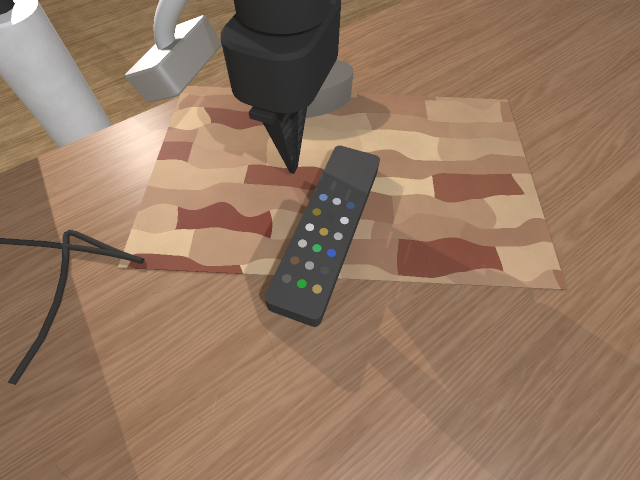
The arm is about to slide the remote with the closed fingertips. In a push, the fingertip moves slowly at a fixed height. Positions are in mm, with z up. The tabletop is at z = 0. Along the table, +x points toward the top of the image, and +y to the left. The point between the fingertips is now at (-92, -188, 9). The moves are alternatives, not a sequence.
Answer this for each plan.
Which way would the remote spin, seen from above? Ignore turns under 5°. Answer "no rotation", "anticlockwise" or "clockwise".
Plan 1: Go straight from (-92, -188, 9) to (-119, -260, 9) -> clockwise
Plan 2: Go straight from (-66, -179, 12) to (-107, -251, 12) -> clockwise
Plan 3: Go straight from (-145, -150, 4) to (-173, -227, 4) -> anticlockwise
